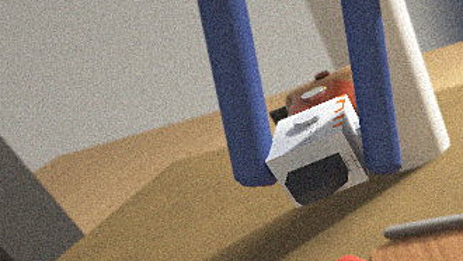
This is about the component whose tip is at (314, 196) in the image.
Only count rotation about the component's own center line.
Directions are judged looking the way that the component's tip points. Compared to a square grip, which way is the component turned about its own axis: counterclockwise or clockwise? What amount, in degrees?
Clockwise, 17°
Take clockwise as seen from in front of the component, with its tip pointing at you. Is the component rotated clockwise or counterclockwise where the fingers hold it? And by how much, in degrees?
Counterclockwise, 17°
